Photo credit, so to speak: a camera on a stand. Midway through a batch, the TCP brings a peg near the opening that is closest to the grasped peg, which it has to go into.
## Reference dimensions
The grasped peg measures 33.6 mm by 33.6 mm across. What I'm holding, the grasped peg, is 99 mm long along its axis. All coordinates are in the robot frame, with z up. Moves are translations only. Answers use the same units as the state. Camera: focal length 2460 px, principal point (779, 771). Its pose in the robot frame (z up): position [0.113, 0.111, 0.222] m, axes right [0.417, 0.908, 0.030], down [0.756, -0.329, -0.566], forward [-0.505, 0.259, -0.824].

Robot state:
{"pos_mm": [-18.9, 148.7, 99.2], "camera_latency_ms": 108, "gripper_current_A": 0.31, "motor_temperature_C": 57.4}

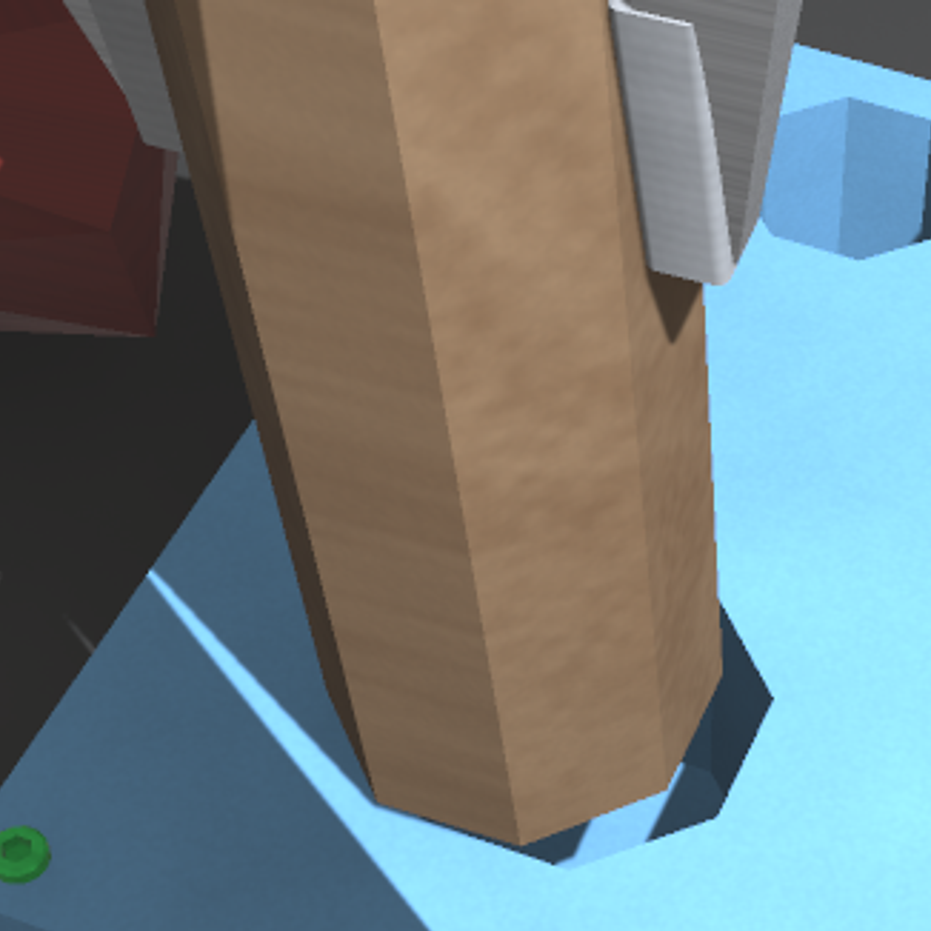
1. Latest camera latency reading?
108 ms
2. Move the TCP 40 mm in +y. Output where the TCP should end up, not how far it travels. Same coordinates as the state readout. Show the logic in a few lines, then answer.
Now at [-18.9, 148.7, 99.2]
Move by [0.0, 40.0, 0.0]
x: -18.9 + 0.0 = -18.9
y: 148.7 + 40.0 = 188.7
z: 99.2 + 0.0 = 99.2
Answer: [-18.9, 188.7, 99.2]
